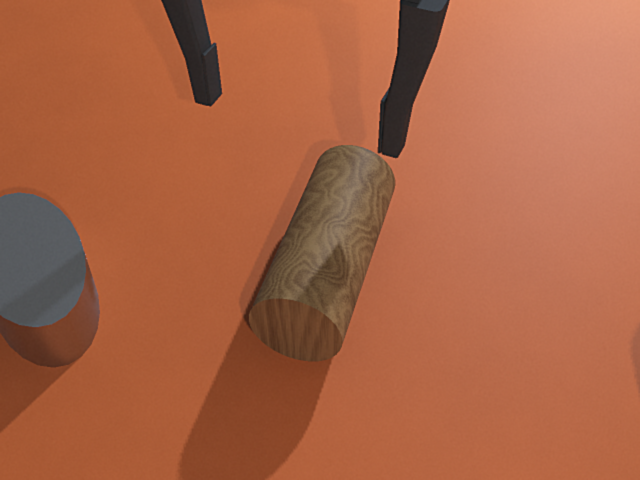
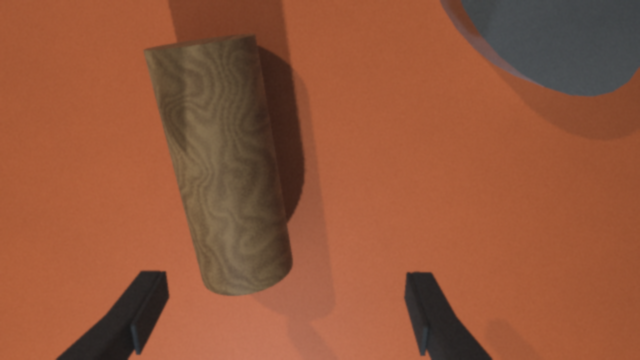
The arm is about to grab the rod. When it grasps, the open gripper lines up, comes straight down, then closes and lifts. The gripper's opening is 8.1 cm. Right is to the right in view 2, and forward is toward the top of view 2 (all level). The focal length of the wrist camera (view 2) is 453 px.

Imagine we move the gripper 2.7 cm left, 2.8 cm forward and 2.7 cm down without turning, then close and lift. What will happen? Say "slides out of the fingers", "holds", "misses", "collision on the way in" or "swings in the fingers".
slides out of the fingers

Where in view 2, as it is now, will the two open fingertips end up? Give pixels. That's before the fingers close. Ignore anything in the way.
(110, 178) and (326, 179)

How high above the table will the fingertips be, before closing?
3.7 cm
